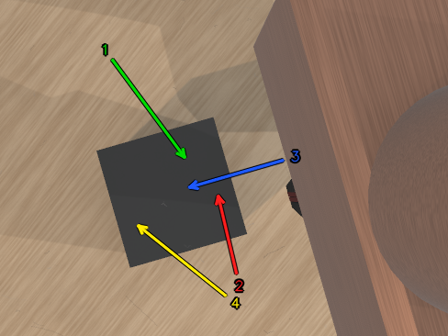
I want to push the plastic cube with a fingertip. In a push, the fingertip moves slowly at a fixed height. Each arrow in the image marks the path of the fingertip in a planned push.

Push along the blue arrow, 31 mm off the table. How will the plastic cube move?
It slides along with almost no turn.
